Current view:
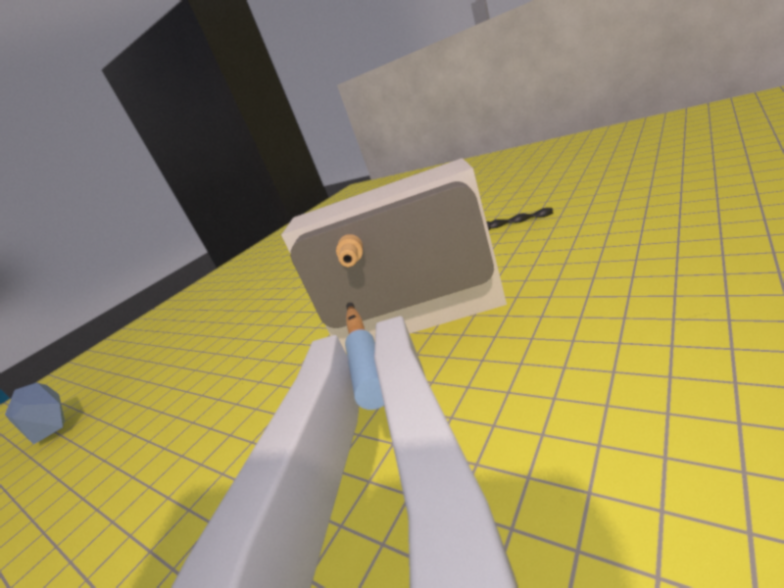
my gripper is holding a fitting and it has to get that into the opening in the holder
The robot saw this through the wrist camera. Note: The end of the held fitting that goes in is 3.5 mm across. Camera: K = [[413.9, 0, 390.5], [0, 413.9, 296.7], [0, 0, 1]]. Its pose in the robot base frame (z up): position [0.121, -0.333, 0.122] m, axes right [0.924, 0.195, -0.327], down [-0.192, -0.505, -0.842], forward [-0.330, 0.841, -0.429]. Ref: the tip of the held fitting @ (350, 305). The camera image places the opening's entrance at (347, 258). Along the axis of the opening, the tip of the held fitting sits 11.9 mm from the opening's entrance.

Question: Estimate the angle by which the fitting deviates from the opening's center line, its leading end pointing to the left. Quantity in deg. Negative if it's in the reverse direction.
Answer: 9
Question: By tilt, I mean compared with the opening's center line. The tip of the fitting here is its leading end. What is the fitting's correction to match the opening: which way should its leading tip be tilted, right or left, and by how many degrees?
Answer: Right, 9 degrees
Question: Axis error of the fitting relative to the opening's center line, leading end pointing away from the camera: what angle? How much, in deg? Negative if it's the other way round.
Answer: 8
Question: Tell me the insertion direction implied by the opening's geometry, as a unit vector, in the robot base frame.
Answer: [-0.22, 0.98, 0.00]
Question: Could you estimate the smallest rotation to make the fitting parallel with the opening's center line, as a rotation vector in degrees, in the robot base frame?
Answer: [2, 0, -12]
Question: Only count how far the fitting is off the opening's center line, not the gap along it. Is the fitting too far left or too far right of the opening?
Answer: right
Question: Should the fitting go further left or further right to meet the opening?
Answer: left
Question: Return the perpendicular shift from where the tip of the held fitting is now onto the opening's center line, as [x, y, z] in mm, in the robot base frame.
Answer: [4.4, 1.0, 16.8]
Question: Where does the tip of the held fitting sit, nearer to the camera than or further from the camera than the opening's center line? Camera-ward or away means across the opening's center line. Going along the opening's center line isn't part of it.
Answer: further
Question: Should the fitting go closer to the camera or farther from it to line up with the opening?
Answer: Closer
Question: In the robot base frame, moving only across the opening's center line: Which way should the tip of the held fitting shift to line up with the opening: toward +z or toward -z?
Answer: +z
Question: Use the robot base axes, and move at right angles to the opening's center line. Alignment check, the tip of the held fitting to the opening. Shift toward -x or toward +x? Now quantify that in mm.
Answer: +x, 4.4 mm
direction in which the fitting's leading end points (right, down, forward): [-0.19, -0.36, 0.91]
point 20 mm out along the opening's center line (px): (343, 277)
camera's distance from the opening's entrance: 18.7 cm
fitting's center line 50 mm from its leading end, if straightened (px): (338, 376)
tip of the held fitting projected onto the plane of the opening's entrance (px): (352, 293)
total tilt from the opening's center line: 12°
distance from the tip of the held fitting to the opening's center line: 17.4 mm
